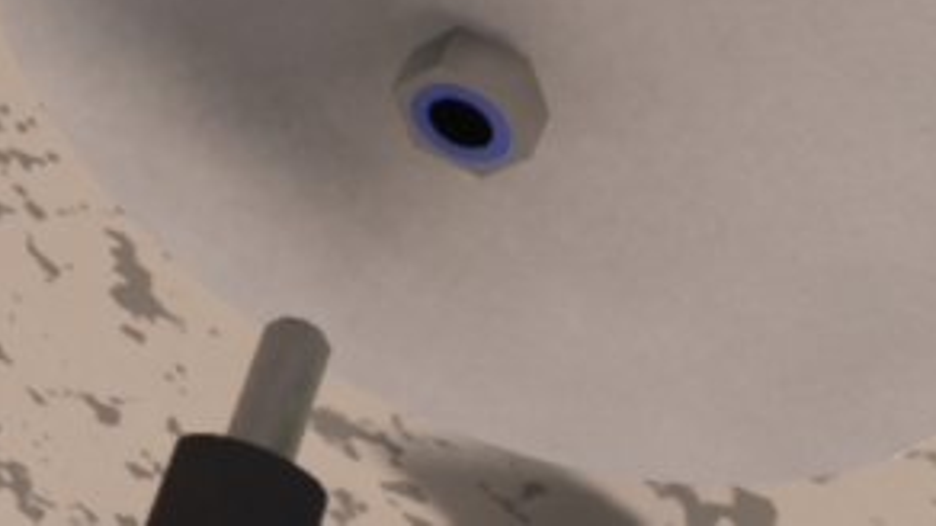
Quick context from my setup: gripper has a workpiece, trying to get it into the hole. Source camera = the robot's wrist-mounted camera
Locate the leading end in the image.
(301, 329)

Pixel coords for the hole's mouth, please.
(460, 123)

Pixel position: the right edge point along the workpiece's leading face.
(324, 338)

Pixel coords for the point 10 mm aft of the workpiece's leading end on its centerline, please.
(256, 458)

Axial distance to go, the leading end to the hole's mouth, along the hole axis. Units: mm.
20.4 mm

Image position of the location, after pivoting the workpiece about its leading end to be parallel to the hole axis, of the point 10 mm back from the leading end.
(242, 443)

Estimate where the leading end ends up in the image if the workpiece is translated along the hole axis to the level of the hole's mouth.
(401, 135)

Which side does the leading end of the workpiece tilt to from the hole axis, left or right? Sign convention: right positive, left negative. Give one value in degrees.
-8

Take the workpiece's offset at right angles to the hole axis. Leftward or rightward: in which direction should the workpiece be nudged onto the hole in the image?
Rightward

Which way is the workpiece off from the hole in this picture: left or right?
left

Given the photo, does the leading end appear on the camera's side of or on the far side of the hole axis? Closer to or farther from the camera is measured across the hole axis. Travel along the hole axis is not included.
far side

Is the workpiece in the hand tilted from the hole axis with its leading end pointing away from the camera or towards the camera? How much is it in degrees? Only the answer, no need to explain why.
8 degrees towards

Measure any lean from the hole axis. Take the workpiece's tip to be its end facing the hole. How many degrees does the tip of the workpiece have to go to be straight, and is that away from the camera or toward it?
8°, away from the camera

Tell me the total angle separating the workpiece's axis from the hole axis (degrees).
11
